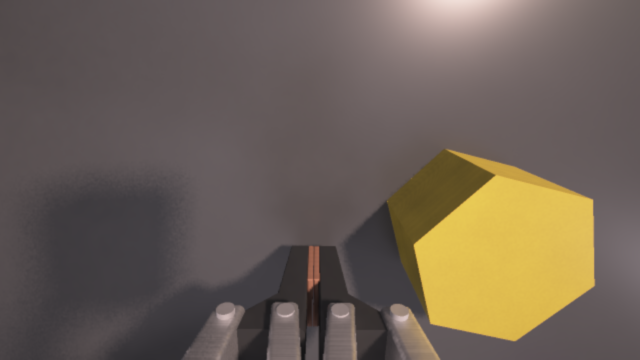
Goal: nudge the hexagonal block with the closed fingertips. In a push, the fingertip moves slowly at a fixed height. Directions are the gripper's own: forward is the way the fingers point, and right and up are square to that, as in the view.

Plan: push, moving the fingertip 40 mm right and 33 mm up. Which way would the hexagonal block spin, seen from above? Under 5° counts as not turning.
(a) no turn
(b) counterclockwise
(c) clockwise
c
